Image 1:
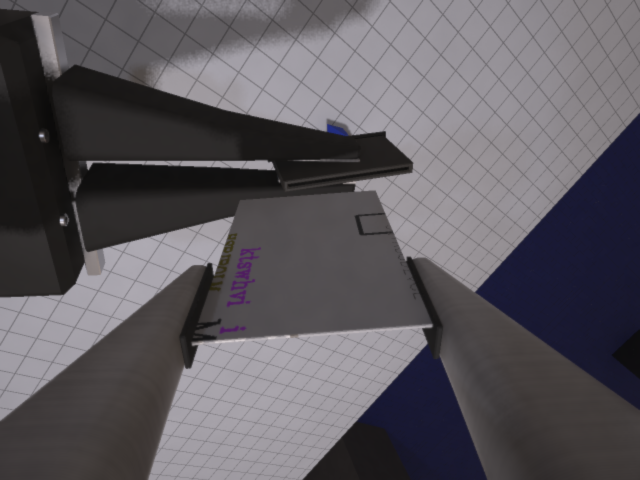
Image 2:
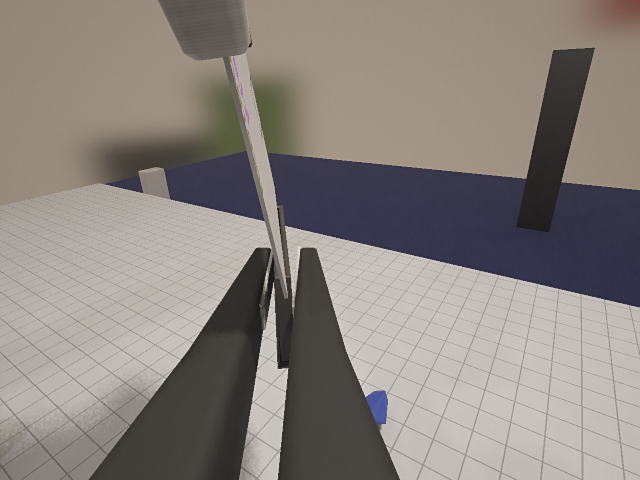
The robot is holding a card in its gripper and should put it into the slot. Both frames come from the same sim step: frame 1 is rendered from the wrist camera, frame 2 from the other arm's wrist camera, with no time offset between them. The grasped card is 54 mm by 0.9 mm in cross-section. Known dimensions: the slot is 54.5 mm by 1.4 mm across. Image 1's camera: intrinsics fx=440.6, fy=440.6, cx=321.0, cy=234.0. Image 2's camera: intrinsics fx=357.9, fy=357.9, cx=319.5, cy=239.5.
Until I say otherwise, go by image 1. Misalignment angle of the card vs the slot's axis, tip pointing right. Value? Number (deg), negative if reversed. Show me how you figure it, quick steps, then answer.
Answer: Tip at (307, 196)
50 mm back along its center line: (309, 257)
If it were straight, that would be at (345, 269)
The difference has a component of 35.0 px left
At about 3.24 px/mm, that's 35.0 / 3.24 = 10.8 mm
Its tail end leans asin(10.8 / 50) = 12° that way, so its tip points right
Answer: 12

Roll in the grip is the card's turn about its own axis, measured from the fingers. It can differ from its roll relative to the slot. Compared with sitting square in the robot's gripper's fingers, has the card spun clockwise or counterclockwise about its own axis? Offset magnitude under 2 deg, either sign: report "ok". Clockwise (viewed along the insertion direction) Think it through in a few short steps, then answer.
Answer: Across its tip, its midline runs from (243, 200) to (371, 191)
Square in the fingers, that would run from (243, 197) to (371, 194)
So it's rolled about 3° counterclockwise
Answer: counterclockwise

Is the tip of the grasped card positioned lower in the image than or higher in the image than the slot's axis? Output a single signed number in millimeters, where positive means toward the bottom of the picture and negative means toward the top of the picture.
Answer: 0.4

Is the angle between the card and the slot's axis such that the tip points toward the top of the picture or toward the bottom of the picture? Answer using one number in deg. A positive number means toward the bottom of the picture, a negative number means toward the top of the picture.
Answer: 7
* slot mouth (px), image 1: (350, 177)
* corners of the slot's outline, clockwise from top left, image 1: (290, 184), (407, 167), (407, 170), (290, 187)
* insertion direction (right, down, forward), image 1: [-0.26, -0.52, 0.81]
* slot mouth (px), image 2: (279, 234)
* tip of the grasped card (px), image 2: (278, 232)
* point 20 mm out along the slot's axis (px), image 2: (275, 183)
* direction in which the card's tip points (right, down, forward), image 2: [0.10, 0.75, 0.65]
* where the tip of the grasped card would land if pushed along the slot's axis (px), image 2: (280, 264)
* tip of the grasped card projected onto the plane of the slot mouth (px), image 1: (301, 183)
